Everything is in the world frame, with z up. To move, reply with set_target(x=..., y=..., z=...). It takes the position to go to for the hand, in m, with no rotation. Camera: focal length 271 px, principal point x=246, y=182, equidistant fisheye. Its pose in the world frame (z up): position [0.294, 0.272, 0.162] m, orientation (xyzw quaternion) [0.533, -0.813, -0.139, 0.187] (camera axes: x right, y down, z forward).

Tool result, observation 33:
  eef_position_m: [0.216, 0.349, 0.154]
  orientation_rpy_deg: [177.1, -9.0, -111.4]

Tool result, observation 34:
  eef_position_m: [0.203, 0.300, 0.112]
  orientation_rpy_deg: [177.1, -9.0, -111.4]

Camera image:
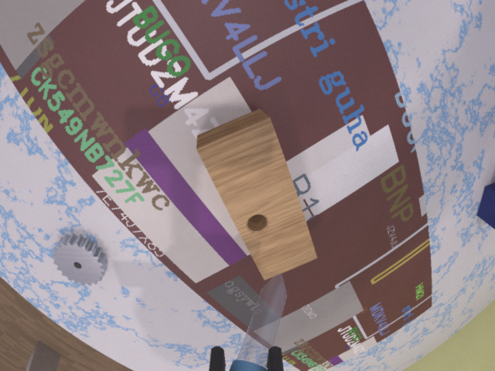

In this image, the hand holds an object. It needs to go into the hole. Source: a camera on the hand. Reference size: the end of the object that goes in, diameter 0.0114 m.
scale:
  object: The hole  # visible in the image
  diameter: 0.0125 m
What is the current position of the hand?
[0.203, 0.300, 0.112]
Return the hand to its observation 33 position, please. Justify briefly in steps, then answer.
Now at [0.203, 0.300, 0.112]
Move by [0.013, 0.049, 0.042]
x: 0.203 + 0.013 = 0.216
y: 0.300 + 0.049 = 0.349
z: 0.112 + 0.042 = 0.154
Answer: set_target(x=0.216, y=0.349, z=0.154)
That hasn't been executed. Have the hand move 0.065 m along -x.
set_target(x=0.138, y=0.300, z=0.112)
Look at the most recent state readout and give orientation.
[177.1, -9.0, -111.4]
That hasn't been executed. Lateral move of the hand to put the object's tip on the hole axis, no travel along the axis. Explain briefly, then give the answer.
Now at [0.203, 0.300, 0.112]
Move by [-0.004, 0.002, 0.000]
x: 0.203 - 0.004 = 0.199
y: 0.300 + 0.002 = 0.302
z: 0.112 + 0.000 = 0.112
Answer: set_target(x=0.199, y=0.302, z=0.112)
